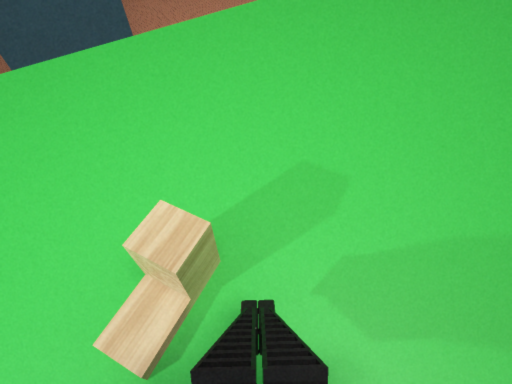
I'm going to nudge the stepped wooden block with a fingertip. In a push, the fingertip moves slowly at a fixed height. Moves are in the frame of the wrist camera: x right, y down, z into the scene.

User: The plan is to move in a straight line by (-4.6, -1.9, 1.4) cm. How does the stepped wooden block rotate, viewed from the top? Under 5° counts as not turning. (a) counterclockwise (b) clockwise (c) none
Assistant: c

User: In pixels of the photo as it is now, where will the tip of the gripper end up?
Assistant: (183, 273)

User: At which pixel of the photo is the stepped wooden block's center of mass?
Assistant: (170, 269)

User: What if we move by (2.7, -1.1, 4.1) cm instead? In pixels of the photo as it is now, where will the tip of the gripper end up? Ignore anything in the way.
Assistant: (295, 274)
